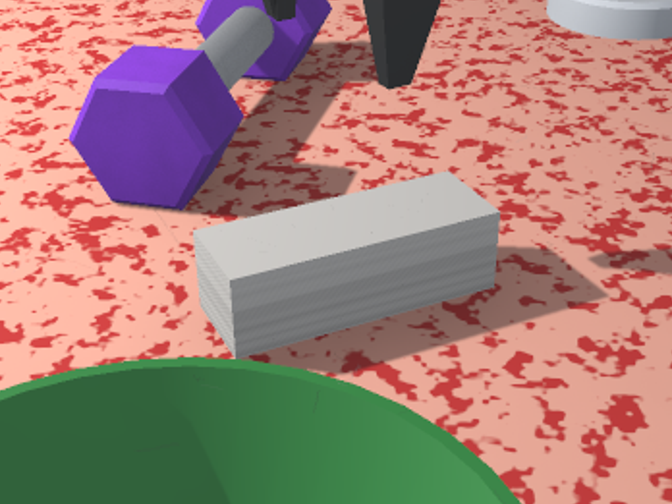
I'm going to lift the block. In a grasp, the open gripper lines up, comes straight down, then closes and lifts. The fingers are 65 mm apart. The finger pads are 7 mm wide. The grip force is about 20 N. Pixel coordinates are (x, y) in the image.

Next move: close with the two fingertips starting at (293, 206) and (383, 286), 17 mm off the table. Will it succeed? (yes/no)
yes
